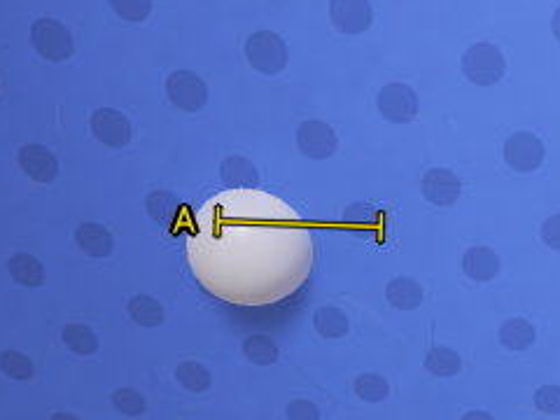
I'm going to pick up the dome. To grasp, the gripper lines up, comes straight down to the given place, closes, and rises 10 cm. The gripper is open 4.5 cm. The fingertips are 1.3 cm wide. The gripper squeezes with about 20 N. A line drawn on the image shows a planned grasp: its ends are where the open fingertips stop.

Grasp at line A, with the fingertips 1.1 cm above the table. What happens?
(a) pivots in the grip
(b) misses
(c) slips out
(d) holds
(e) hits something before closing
e
